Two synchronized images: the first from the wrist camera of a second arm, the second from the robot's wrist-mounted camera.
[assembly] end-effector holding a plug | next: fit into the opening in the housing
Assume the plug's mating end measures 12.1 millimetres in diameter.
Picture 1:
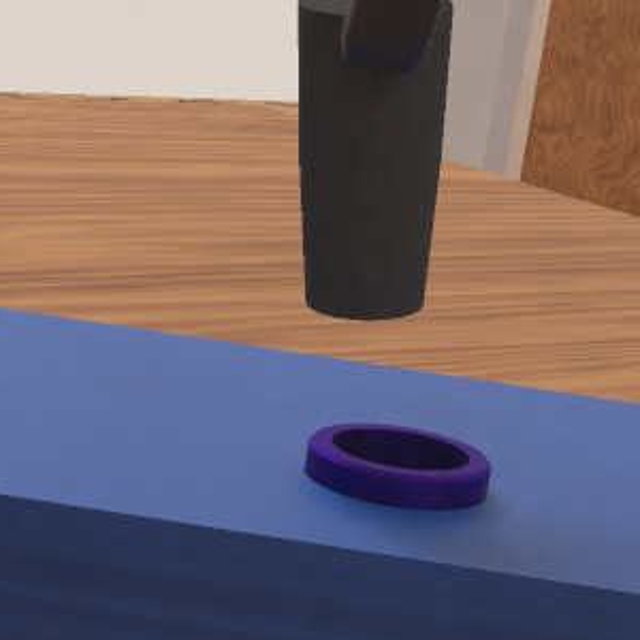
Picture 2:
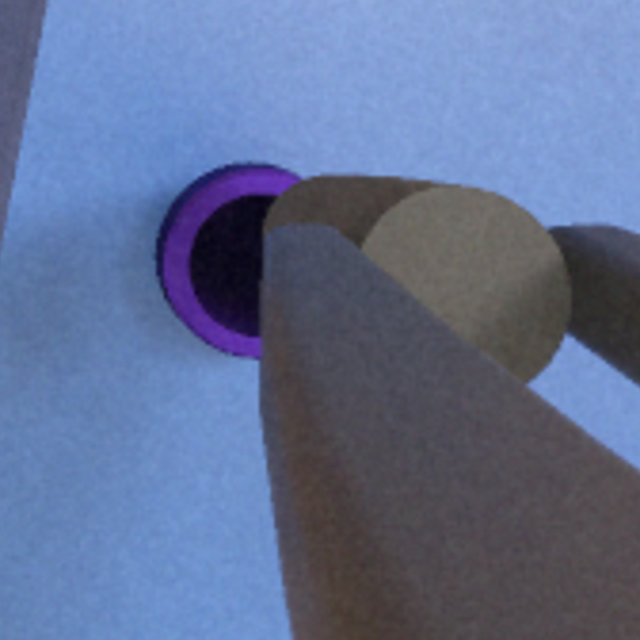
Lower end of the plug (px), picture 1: (364, 302)
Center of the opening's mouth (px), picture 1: (400, 449)
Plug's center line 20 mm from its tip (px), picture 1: (373, 70)
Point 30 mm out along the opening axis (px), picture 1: (456, 108)
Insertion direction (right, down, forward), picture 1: [-0.12, 0.93, 0.35]
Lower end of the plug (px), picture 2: (330, 242)
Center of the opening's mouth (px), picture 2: (260, 265)
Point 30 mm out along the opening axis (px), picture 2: (418, 385)
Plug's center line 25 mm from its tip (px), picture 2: (458, 291)
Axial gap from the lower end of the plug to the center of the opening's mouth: 12.5 mm
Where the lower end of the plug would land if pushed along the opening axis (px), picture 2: (272, 206)
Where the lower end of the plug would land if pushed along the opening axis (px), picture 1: (343, 440)
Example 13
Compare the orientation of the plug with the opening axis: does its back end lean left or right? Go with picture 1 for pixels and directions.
Left
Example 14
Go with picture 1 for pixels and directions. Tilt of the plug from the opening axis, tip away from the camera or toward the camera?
Away
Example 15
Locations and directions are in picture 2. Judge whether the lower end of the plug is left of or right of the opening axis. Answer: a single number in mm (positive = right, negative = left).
1.0
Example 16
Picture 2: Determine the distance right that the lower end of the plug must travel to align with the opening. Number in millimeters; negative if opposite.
-1.0
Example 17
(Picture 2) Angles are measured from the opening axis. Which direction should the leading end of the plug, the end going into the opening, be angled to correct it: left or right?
left
